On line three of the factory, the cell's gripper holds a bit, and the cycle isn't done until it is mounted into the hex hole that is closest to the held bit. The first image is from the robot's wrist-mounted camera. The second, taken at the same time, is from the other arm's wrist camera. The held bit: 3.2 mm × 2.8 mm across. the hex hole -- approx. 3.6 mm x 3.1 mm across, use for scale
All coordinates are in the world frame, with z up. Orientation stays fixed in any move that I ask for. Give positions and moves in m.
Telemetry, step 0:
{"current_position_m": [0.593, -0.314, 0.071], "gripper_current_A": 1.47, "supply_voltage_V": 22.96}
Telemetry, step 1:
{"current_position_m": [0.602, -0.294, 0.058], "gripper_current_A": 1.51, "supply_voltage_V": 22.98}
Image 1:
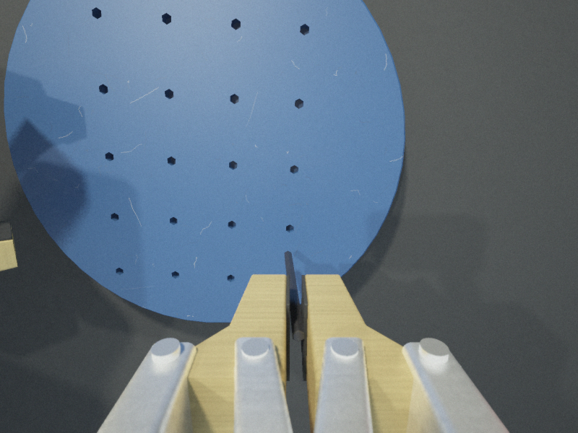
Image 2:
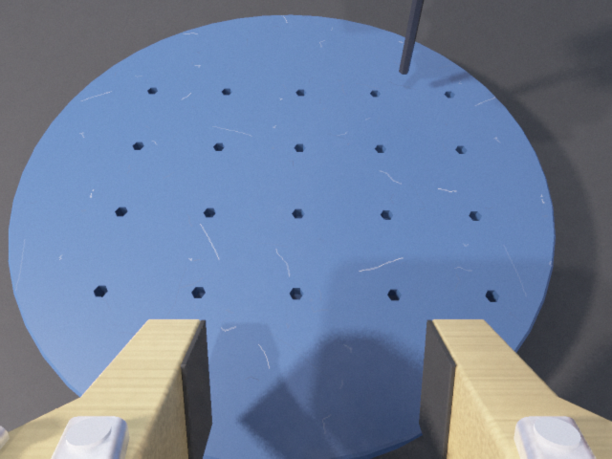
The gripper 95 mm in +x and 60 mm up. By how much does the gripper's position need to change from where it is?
[0.095, 0.000, 0.060]

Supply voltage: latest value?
22.98 V
